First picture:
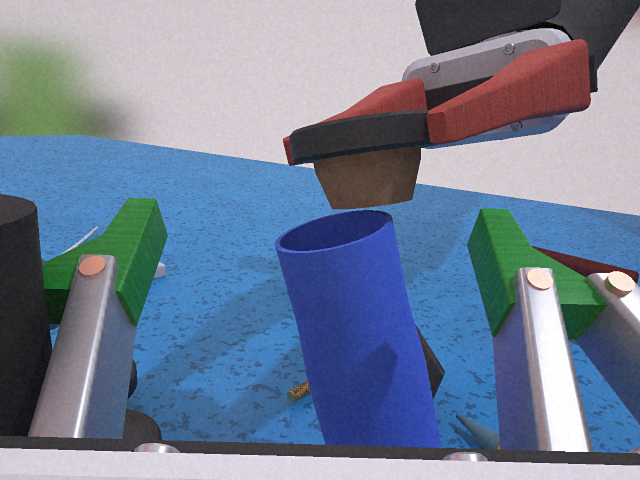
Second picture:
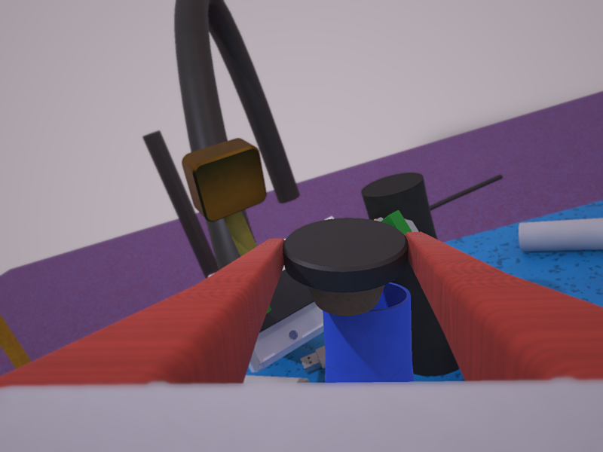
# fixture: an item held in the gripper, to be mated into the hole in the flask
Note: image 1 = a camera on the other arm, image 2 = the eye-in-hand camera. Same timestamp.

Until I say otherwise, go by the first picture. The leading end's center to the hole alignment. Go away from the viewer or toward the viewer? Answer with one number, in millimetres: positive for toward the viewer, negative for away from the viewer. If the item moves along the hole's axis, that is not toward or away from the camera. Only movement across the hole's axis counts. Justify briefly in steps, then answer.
The first picture: leading end at (371, 203), hole at (332, 229)
The second picture: leading end at (346, 297), hole at (365, 294)
Let g be the gap along the axis, d the offset away from the first picture's camera, and s the offset to the right in the first picture
s ≈ 12.6 mm
In the first picture it looks 4.8 mm out along the axis: 0.96 g + 0.28 d - 0.01 s = 4.8
In the second picture it looks -6.9 mm across the axis (right is positive): 0.59 d - 0.81 s = -6.9
Solving: g = 3.5 mm, d = 5.6 mm
Answer: 5.6
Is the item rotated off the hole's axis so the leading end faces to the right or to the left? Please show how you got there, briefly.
Leading end at (371, 203)
20 mm back along its center line: (363, 134)
If it were straight, that would be at (357, 136)
The difference has a component of 6.9 px to the right
At about 3.54 px/mm, that's 6.9 / 3.54 = 1.9 mm
Its back end leans asin(1.9 / 20) = 5° that way, so its leading end points to the left
Answer: Left
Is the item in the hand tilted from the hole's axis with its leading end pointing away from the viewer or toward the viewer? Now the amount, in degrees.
10° toward
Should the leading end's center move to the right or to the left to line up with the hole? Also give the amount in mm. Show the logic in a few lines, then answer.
Leading end at (371, 203), hole at (332, 229)
Gap along the axis ≈ 3.5 mm
Pushed straight in, it lands at (374, 215)
Its miss has a component of 43.5 px to the right
Scale that way ≈ 3.44 px/mm
Offset = 43.5 / 3.44 = 12.6 mm
Answer: 12.6 mm left
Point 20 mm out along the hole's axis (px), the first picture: (316, 161)
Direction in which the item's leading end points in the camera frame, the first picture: [0.13, 0.98, 0.14]
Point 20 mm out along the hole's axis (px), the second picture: (363, 244)
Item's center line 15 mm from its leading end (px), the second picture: (345, 260)
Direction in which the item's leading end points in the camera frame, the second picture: [0.07, 0.92, 0.37]
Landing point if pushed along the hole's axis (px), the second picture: (346, 306)
